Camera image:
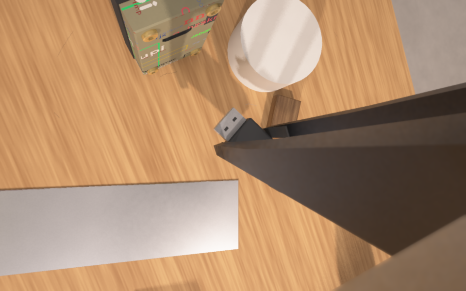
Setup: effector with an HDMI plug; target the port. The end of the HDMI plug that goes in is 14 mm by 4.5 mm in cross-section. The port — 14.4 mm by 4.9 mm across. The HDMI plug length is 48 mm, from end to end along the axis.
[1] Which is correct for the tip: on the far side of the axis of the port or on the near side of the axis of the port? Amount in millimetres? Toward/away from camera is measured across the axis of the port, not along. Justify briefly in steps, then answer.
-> Tip at [222, 118], port at [177, 35]
Gap along the axis ≈ 42.3 mm
Pushed straight in, it lands at [180, 34]
Its miss has a component of 1.3 px to the far side
Scale that way ≈ 0.68 px/mm
Offset = 1.3 / 0.68 = 1.9 mm
So: 1.9 mm to the far side
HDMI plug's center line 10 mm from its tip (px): [237, 132]
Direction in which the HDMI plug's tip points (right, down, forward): [-0.72, -0.66, -0.21]
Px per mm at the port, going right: 2.2
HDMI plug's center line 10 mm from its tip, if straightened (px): [232, 136]
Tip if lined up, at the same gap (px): [219, 120]
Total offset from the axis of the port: 2.5 mm
